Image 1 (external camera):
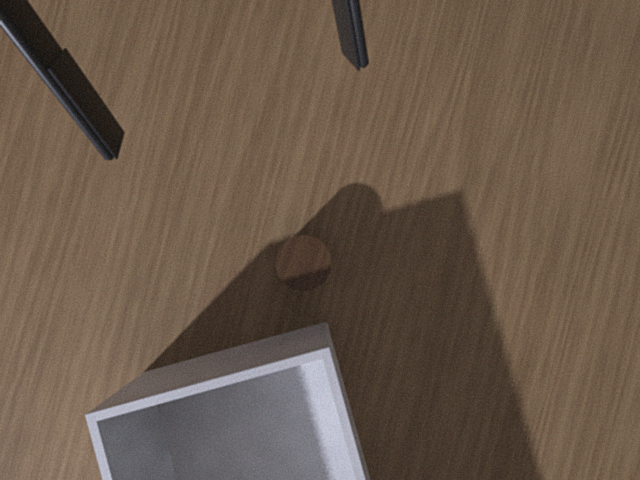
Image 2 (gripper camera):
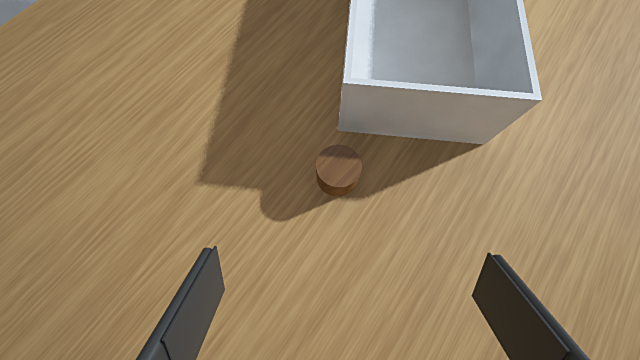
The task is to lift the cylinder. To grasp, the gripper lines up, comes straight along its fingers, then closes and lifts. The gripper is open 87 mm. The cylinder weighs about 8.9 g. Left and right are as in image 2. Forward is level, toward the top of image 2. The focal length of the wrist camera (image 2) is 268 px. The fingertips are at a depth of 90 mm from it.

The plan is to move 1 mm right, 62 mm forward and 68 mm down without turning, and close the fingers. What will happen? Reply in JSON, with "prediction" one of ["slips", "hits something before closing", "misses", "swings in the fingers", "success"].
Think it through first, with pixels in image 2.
Open fingertips: [270, 169] and [403, 172]
Their height above the table: 17 mm
Way in: clear.
The fingers overlap it by 13 mm from their tips.
Width at the pads: 28 mm
Once gripped, the pads press on it head-on.
Weight: about 8.9 g
Center of mass: [337, 171]
The pads can hold that.
Answer: {"prediction": "success"}

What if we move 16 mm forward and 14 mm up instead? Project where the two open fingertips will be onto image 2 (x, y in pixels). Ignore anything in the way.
[211, 214] and [494, 221]
